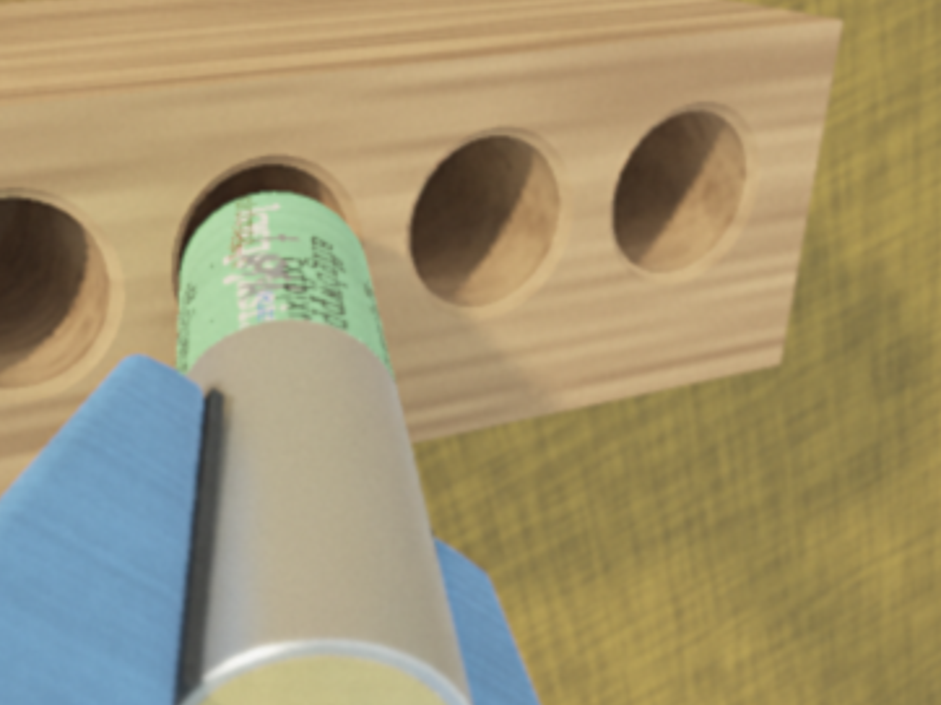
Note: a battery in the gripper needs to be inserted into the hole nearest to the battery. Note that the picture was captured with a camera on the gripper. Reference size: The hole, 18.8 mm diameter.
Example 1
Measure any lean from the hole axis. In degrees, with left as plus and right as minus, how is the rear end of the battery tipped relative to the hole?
+20°

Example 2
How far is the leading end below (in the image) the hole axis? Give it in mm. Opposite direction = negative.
0.6

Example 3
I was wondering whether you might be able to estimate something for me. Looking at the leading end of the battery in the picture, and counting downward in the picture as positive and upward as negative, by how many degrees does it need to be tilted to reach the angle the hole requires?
+6°

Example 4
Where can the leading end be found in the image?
(274, 282)

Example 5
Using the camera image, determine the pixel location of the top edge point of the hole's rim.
(268, 166)

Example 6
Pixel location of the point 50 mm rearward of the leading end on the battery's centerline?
(303, 602)

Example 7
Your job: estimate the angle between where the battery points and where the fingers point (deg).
5°

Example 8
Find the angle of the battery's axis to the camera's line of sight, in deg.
24°

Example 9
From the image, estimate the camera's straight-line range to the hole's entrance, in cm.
13.0 cm

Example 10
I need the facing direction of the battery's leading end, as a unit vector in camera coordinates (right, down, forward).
[-0.05, -0.57, 0.82]

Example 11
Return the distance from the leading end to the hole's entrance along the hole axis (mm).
5.0 mm

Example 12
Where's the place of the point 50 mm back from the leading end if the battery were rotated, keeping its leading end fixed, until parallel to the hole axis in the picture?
(563, 509)

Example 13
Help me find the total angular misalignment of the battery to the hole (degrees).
21°
